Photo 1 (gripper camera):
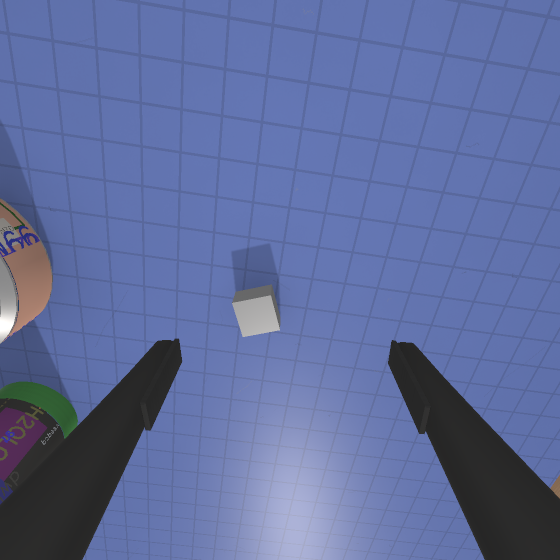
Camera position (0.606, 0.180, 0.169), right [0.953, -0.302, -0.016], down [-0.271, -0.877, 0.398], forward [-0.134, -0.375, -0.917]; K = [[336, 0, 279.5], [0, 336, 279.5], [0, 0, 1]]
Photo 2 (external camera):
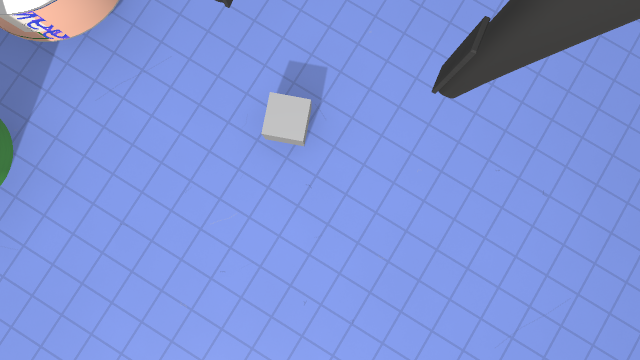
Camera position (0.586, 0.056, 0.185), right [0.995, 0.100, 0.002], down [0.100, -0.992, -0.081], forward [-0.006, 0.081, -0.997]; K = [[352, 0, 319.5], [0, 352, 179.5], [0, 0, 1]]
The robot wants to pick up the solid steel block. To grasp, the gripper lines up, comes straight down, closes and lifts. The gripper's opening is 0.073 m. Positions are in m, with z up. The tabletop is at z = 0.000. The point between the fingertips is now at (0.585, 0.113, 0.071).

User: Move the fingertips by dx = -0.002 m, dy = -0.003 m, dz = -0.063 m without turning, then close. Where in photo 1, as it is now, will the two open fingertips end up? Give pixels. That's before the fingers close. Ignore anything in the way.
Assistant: (213, 284) and (352, 285)

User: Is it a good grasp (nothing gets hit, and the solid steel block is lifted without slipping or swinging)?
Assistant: No

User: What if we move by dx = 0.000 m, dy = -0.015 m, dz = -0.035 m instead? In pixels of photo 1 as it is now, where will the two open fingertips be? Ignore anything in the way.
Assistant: (214, 331) and (372, 332)

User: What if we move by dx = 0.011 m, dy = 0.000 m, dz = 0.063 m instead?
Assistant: (132, 547) and (554, 555)

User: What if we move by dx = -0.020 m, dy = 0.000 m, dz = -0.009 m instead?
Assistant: (141, 348) and (331, 349)

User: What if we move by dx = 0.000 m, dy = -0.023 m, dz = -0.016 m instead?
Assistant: (213, 371) and (388, 372)

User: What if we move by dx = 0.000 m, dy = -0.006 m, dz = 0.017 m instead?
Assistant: (173, 397) and (408, 400)

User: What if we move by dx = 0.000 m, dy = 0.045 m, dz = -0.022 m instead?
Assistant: (147, 214) and (349, 214)

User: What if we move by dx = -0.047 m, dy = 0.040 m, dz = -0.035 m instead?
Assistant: (64, 252) and (236, 253)

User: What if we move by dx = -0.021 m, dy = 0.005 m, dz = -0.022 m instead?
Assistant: (143, 321) and (320, 322)
